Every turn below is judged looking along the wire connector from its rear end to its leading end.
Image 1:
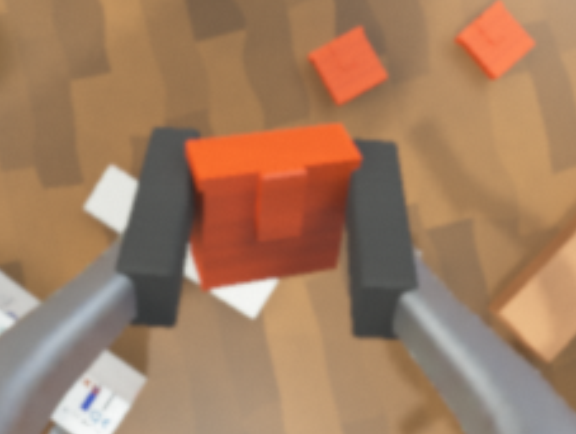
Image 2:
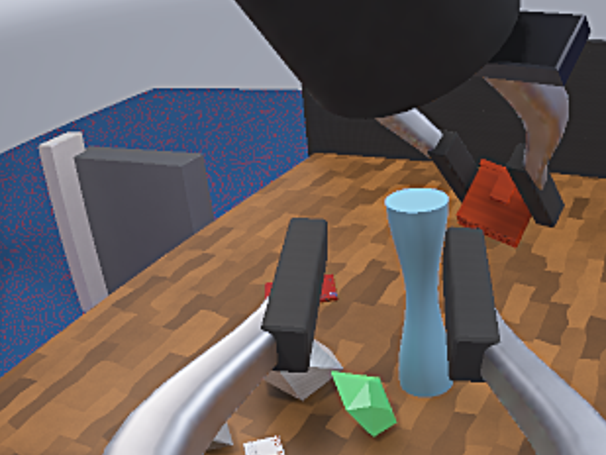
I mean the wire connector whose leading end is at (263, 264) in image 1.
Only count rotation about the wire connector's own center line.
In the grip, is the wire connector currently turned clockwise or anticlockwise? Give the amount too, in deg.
19 degrees anticlockwise

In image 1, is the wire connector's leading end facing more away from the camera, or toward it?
Away

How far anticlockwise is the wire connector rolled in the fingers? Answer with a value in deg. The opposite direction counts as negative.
19
